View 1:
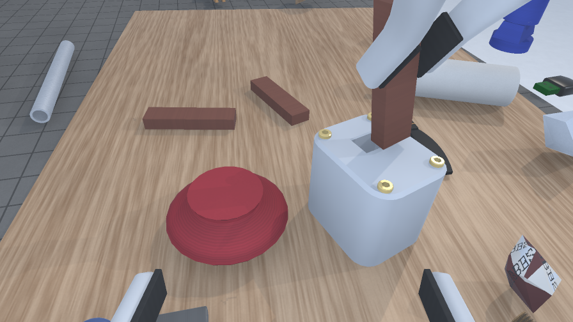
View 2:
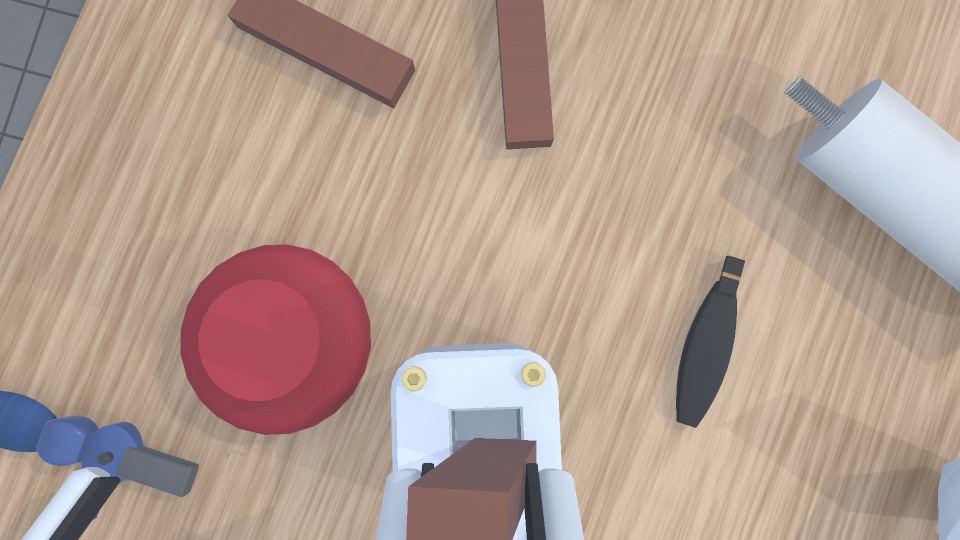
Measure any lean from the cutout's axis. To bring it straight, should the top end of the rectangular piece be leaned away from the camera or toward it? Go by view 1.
Lean it 4 degrees away from the camera.

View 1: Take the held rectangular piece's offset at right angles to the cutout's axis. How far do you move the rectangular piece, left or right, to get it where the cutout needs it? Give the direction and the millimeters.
6.2 mm left

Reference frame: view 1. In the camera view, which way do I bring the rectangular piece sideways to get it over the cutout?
To the left

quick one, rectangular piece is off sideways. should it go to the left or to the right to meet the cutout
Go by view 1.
to the left

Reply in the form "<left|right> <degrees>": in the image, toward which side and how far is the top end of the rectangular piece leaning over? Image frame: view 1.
left 9

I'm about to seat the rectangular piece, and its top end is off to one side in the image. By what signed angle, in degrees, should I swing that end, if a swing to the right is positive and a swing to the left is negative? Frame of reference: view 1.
9°

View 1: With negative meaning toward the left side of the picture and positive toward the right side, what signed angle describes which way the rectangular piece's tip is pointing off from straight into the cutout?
+9°

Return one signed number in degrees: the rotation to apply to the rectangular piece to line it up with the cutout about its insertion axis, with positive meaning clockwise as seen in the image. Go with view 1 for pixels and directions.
-3

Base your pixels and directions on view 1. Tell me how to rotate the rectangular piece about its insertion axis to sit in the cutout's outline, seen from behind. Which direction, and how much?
Counterclockwise, 3 degrees
